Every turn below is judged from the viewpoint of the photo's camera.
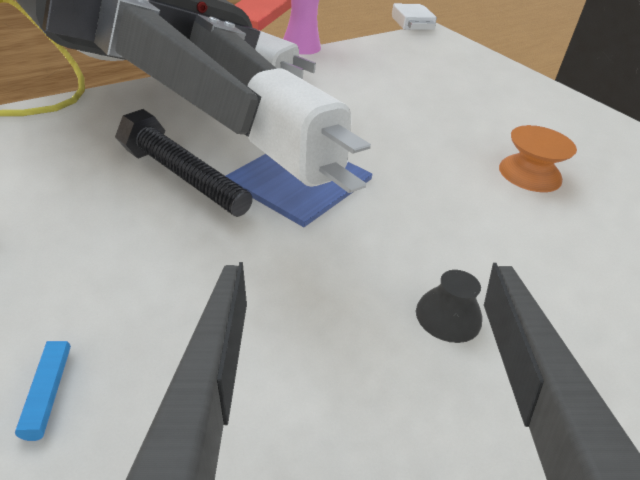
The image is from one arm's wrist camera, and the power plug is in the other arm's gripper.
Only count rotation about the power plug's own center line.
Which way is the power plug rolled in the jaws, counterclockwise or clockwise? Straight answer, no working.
Counterclockwise
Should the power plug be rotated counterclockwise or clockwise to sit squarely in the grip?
Clockwise
